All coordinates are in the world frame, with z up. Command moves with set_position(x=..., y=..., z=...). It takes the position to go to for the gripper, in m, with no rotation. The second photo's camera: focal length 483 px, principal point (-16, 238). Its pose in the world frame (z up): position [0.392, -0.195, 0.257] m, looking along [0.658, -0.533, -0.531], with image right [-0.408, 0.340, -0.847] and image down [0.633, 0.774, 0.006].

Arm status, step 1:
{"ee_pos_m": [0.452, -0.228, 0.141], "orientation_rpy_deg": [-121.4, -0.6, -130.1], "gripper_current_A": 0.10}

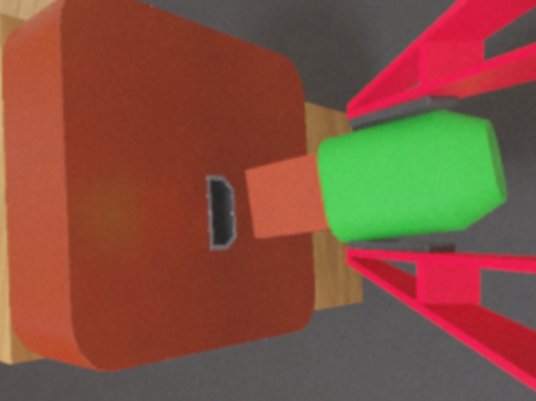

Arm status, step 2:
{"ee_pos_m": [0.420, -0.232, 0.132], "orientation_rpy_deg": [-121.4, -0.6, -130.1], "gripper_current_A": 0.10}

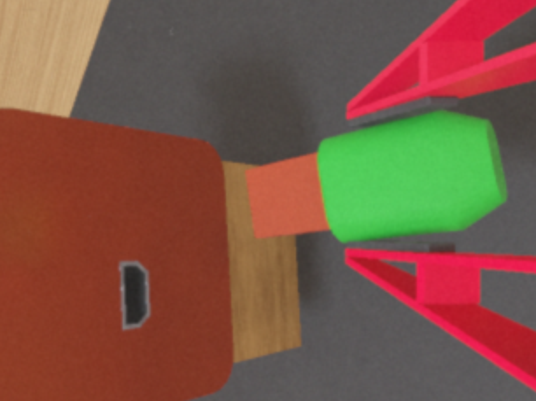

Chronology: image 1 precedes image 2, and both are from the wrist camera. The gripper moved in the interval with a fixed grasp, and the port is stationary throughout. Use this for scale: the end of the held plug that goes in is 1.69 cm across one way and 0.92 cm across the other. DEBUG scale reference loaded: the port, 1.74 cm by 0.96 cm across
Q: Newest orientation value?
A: [-121.4, -0.6, -130.1]
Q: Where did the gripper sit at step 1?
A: [0.452, -0.228, 0.141]
